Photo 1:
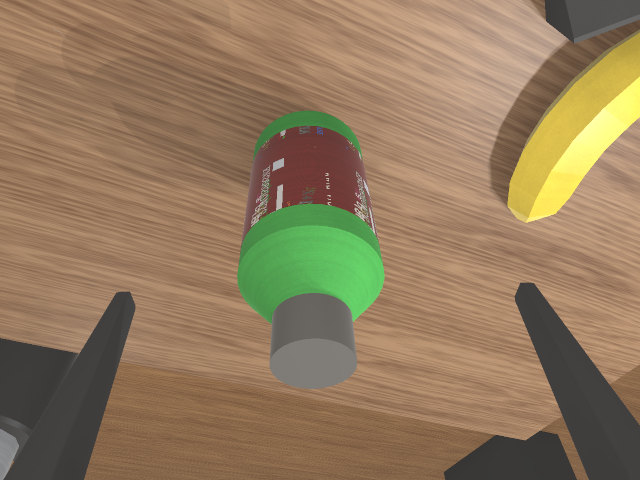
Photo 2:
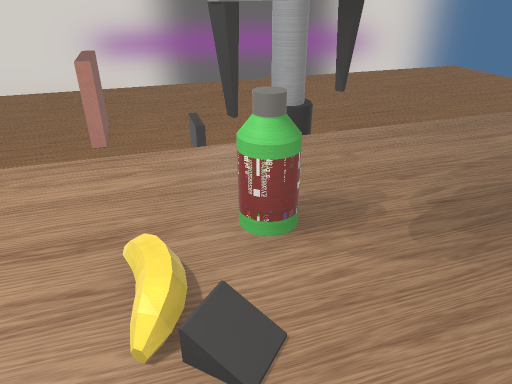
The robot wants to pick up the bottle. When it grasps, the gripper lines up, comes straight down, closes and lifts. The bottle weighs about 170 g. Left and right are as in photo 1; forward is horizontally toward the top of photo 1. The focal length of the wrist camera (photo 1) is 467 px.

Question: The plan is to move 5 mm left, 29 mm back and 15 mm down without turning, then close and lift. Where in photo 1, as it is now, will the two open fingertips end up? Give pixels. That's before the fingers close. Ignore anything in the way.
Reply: [153, 321] and [465, 313]

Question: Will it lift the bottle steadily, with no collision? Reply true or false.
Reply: true

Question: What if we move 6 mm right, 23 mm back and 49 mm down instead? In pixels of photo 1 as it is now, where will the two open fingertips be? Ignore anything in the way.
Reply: [196, 242] and [471, 237]

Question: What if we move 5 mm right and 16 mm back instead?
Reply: [164, 333] and [519, 324]

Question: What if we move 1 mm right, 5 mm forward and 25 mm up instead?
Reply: [103, 364] and [563, 352]

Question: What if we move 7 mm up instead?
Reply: [125, 318] and [526, 309]

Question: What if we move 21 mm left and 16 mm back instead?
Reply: [77, 336] and [435, 327]

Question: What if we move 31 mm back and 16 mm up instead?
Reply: [144, 409] and [506, 398]

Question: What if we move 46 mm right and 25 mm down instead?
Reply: [297, 235] and [628, 229]
